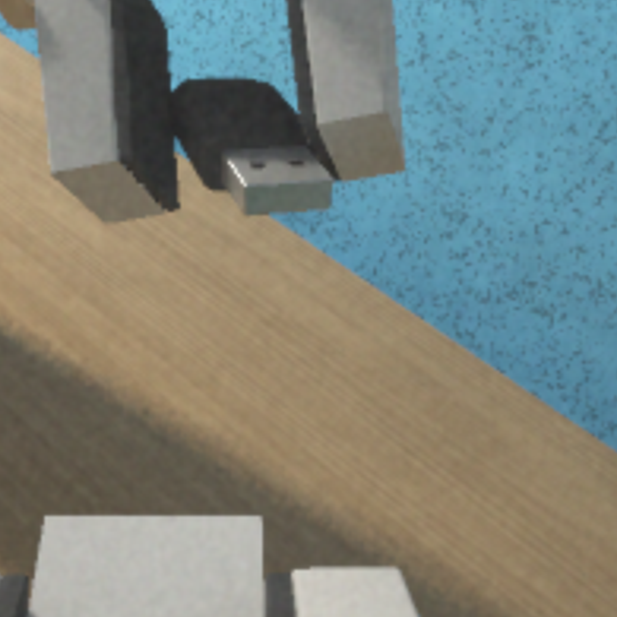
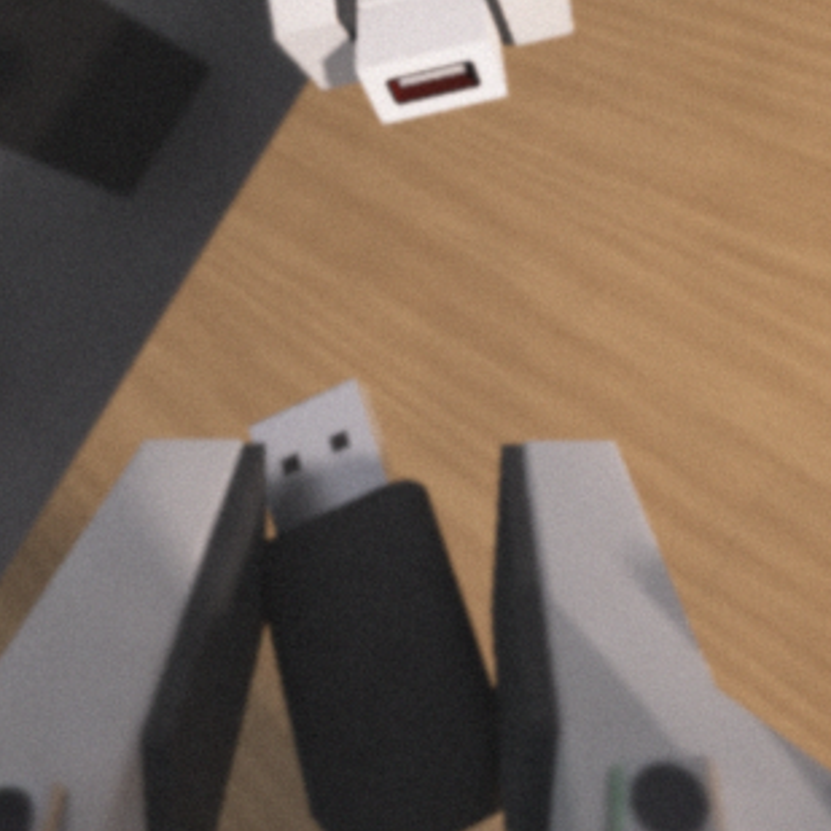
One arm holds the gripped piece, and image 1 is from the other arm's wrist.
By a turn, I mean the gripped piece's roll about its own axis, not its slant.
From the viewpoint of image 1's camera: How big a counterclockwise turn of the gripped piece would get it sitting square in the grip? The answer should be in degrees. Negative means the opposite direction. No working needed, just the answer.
17
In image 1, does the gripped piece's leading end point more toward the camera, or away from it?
Toward
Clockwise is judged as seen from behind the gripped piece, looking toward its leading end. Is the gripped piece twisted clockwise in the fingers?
No
